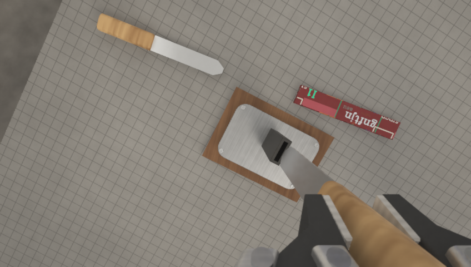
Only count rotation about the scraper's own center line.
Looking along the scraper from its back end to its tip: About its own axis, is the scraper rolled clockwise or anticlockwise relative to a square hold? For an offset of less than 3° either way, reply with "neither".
Clockwise
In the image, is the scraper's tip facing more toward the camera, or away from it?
Away
